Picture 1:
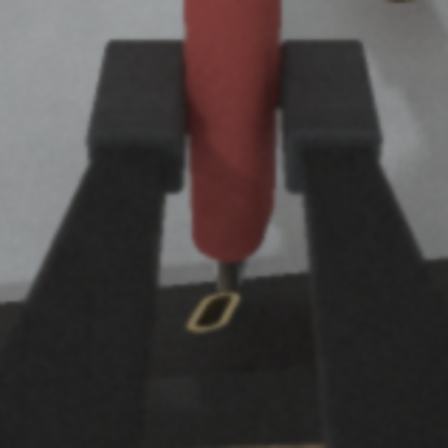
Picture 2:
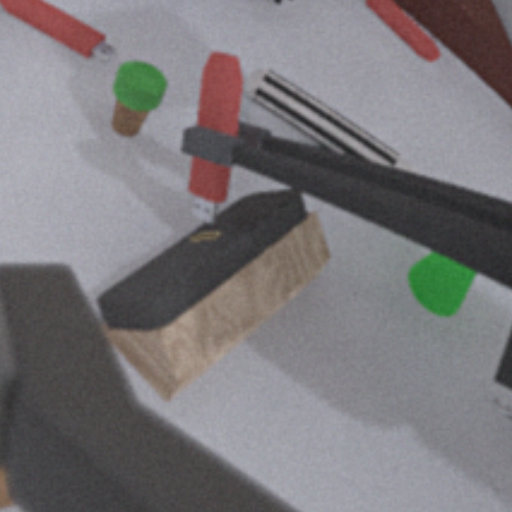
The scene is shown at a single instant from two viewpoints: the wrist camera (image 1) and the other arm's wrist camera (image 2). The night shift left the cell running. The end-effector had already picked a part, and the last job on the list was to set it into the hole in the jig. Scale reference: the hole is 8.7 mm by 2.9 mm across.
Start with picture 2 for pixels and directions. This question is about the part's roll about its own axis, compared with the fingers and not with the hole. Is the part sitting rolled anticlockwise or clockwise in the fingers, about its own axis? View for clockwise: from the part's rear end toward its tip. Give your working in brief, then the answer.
Across its tip, its midline runs from [193, 213] to [213, 223]
Square in the fingers, that would run from [191, 214] to [215, 223]
So it's rolled about 14° clockwise
=> clockwise
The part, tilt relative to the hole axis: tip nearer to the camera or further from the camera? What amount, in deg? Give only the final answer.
further, 8°
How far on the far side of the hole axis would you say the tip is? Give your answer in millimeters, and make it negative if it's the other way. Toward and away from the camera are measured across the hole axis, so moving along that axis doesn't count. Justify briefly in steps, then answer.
Picture 2: tip at [203, 218], hole at [205, 236]
Picture 1: tip at [234, 268], hole at [214, 311]
Let g be the gap along the axis, d the offset away from picture 2's camera, and s the offset to the right in picture 2
s ≈ 1.3 mm
In picture 2 it looks 4.9 mm out along the axis: 0.96 g + 0.28 d = 4.9
In picture 1 it looks 3.1 mm across the axis (right is positive): 0.88 d + 0.48 s = 3.1
Solving: g = 4.3 mm, d = 2.8 mm
=> 2.8
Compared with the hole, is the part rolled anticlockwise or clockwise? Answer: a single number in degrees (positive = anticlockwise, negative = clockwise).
-4
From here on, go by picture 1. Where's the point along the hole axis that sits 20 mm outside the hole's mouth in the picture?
[179, 138]
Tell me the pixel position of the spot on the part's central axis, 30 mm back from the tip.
[234, 38]
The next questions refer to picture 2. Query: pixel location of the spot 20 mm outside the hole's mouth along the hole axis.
[180, 171]
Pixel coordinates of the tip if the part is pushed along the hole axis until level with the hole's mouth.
[208, 232]
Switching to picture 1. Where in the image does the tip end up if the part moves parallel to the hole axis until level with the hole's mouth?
[241, 304]
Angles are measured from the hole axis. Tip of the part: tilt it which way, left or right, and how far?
7° to the right
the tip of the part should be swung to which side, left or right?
right
